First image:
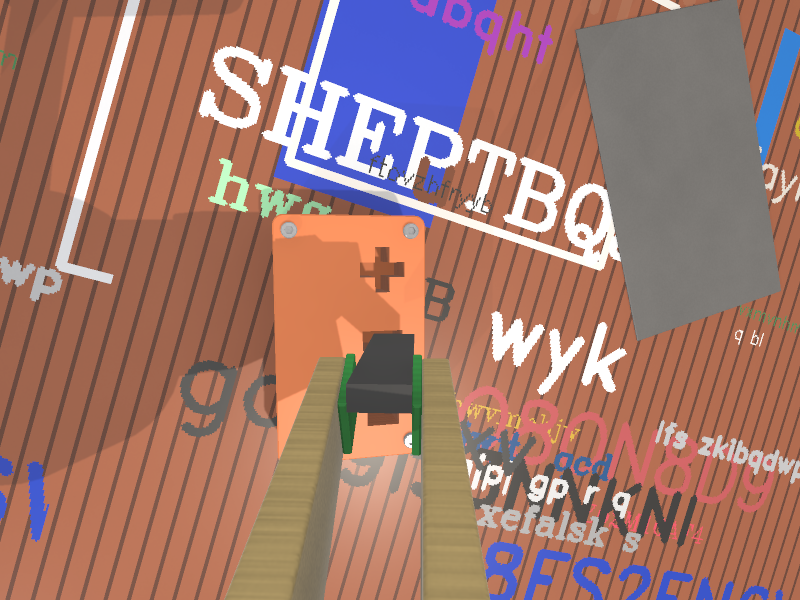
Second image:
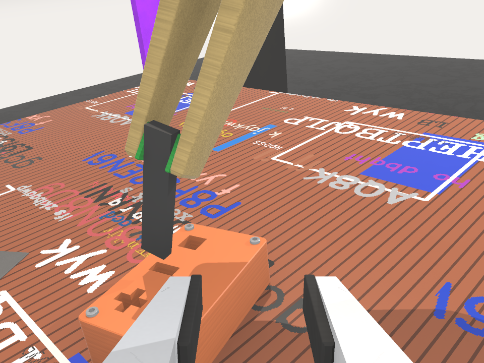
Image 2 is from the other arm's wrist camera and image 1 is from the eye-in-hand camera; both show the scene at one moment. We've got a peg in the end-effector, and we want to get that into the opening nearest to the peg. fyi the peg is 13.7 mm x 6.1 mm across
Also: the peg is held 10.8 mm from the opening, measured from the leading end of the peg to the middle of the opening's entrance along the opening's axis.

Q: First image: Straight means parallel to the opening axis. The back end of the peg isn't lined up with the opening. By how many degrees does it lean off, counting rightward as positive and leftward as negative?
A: -15.1°

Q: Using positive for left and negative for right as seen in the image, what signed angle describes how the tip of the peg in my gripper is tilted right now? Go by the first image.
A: -15.1°

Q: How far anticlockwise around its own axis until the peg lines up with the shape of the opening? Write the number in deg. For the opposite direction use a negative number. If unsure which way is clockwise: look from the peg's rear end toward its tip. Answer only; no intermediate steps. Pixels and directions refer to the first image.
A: 0.6

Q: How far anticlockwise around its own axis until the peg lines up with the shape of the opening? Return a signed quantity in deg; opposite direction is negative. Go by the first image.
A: 0.6

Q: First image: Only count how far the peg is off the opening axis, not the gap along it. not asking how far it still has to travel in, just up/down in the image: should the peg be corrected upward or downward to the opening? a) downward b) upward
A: a
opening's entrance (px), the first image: [382, 340]
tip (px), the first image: [394, 342]
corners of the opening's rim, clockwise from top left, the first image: [362, 331], [402, 330], [402, 349], [362, 351]
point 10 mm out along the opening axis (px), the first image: [388, 345]
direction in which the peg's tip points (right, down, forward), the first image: [0.04, -0.09, 1.00]
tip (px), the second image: [156, 250]
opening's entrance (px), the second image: [164, 268]
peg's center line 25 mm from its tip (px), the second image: [158, 209]
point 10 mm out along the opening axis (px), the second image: [160, 251]
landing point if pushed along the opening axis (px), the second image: [160, 269]
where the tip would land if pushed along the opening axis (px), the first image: [387, 337]

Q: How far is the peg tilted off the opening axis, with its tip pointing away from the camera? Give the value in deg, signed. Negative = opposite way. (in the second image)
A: 10.6

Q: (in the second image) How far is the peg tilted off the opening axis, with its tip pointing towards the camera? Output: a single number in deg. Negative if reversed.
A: -10.6
